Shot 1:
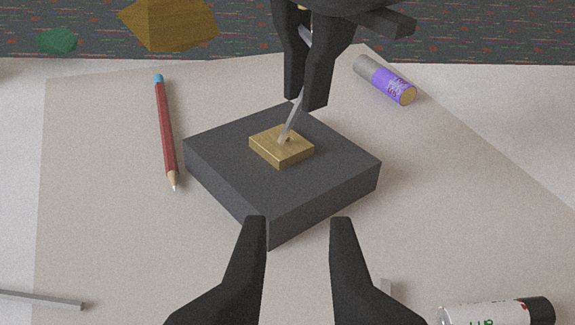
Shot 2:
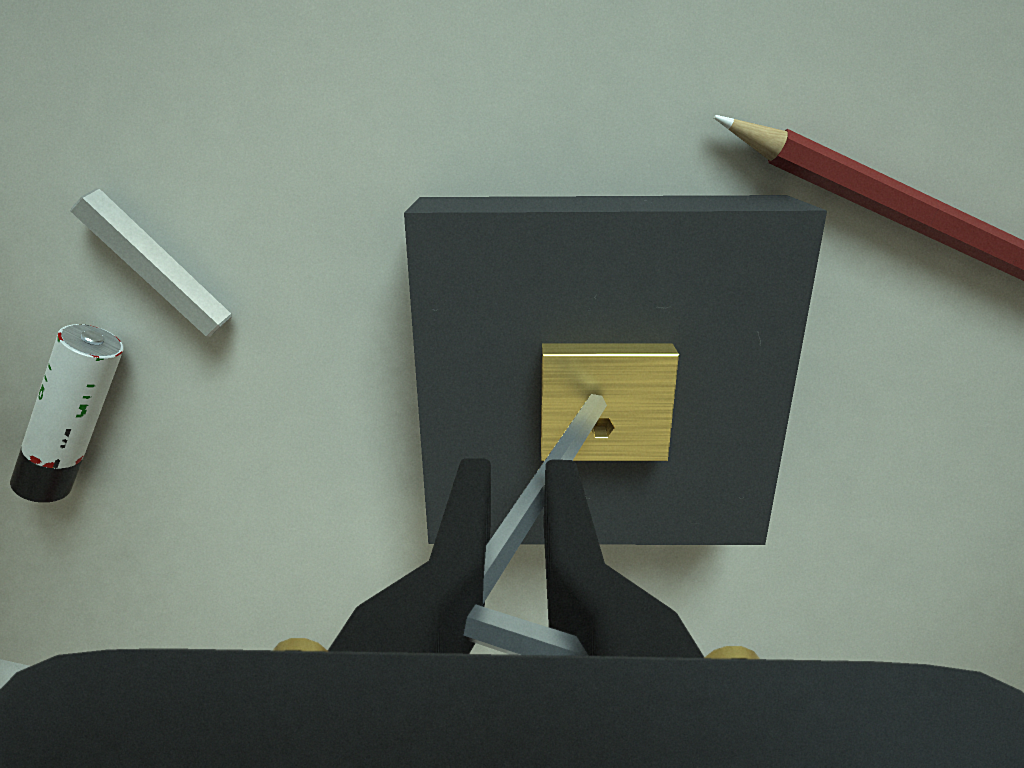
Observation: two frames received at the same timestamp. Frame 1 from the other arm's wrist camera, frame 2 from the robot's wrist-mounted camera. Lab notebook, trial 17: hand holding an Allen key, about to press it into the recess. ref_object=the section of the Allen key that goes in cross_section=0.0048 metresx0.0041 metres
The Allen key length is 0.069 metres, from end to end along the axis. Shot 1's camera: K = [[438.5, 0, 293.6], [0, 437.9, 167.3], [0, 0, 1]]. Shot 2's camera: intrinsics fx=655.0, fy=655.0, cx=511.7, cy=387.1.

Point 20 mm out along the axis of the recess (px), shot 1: [290, 110]
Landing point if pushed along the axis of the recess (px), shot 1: [280, 144]
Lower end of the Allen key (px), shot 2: [596, 402]
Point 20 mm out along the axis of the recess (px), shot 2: [613, 475]
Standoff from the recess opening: 2.1 mm
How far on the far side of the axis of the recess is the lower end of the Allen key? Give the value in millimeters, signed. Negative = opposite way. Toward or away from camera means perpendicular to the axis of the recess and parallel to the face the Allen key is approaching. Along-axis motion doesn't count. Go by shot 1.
-6.1
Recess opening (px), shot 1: [288, 139]
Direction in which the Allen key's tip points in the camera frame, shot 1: [-0.31, 0.55, 0.78]
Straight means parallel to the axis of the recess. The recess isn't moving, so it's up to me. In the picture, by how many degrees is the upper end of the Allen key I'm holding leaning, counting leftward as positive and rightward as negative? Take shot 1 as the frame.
-15°
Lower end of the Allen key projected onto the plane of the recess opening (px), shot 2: [595, 398]
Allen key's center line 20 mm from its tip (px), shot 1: [291, 119]
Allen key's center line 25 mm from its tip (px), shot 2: [558, 459]
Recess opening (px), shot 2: [602, 428]
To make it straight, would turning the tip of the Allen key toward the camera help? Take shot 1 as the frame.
Yes
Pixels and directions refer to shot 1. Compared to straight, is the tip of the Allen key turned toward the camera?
No
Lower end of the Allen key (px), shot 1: [280, 141]
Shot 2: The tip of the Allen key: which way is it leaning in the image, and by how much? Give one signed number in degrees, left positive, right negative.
-22°
